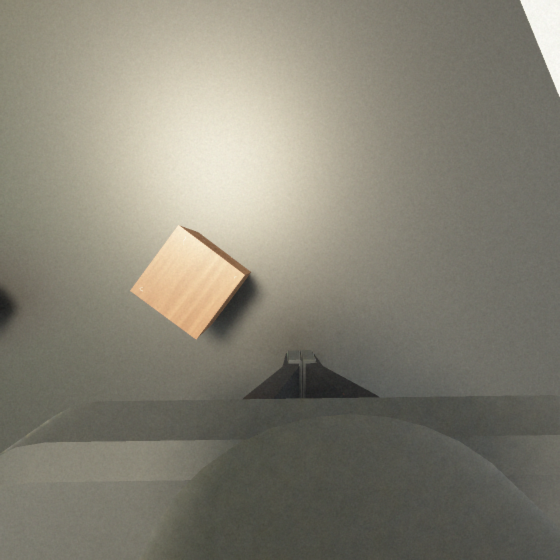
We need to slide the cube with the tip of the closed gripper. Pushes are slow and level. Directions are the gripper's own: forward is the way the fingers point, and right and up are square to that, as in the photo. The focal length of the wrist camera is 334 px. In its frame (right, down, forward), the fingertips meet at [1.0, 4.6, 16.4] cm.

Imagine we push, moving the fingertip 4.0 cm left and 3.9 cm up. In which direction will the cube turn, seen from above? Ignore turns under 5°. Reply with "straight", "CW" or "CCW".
straight

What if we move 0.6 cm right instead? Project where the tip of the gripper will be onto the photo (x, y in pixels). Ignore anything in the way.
[311, 374]

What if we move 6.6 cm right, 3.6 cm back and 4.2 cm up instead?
[480, 294]
